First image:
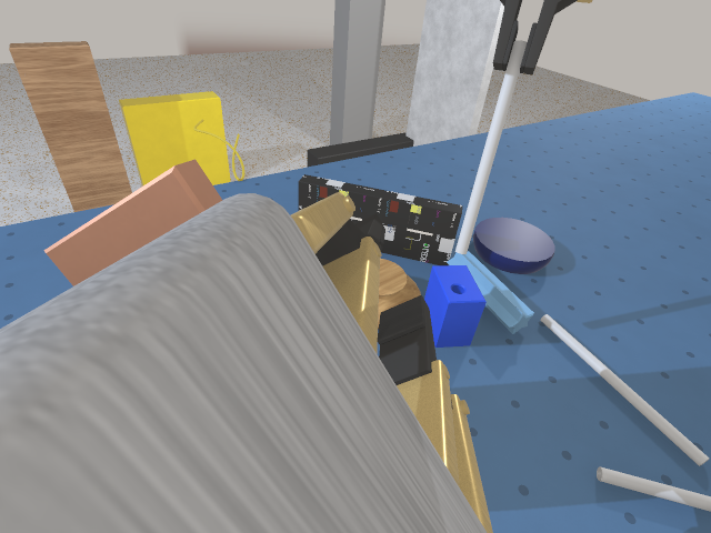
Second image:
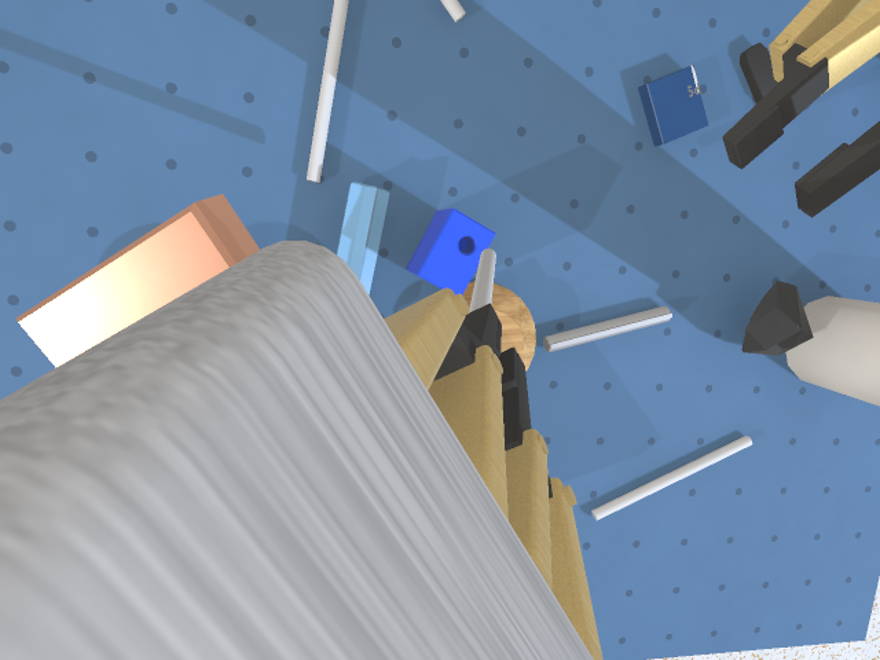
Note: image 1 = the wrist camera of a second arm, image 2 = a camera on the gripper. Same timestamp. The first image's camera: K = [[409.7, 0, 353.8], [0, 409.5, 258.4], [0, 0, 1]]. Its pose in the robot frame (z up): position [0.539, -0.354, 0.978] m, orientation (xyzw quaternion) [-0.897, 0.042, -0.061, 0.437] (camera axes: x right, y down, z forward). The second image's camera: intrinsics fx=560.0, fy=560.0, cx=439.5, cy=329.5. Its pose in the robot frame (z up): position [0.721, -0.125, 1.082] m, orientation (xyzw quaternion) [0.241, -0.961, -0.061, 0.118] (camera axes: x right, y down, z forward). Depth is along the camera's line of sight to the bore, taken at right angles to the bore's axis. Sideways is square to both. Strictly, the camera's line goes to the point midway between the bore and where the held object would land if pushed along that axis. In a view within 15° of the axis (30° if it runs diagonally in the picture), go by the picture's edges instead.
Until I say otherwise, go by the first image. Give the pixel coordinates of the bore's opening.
(458, 288)
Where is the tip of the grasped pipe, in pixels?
(460, 252)
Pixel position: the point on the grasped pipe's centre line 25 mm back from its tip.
(471, 215)
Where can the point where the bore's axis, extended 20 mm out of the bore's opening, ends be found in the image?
(465, 266)
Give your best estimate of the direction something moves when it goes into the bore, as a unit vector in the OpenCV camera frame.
[-0.07, 0.79, 0.61]
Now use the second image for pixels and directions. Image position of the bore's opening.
(467, 245)
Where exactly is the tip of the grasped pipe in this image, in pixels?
(488, 256)
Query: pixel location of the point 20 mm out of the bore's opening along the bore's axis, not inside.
(477, 246)
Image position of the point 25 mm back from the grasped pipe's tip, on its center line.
(486, 270)
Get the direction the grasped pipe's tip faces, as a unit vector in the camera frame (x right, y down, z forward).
[0.12, -0.37, 0.92]
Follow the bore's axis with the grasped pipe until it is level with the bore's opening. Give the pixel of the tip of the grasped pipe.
(472, 253)
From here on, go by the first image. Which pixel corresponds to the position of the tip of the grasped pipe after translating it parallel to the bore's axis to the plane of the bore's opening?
(450, 286)
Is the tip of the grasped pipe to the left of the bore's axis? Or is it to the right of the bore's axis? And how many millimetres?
5.2 mm left
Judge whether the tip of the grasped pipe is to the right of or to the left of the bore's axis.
left
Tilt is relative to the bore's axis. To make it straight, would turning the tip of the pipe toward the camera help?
No
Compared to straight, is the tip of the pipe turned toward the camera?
Yes
